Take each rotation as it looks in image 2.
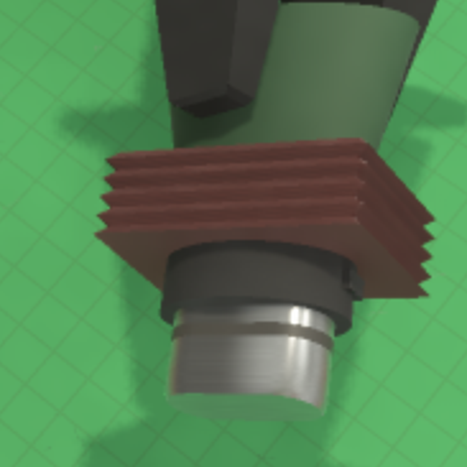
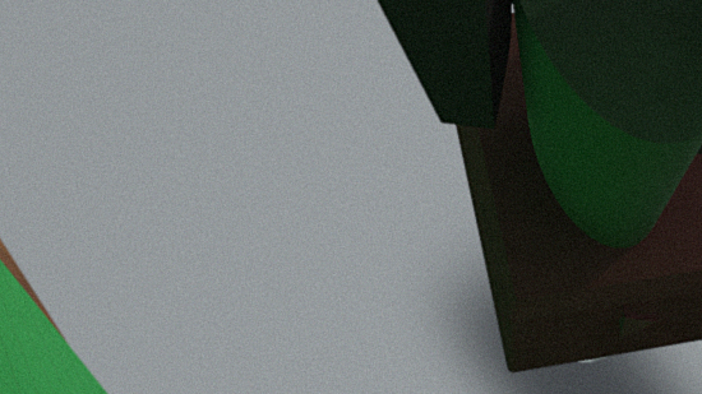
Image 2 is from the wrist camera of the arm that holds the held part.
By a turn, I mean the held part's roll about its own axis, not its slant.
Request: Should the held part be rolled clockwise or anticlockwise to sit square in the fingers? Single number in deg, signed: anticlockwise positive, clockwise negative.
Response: -19
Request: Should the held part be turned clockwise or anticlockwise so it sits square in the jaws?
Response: clockwise
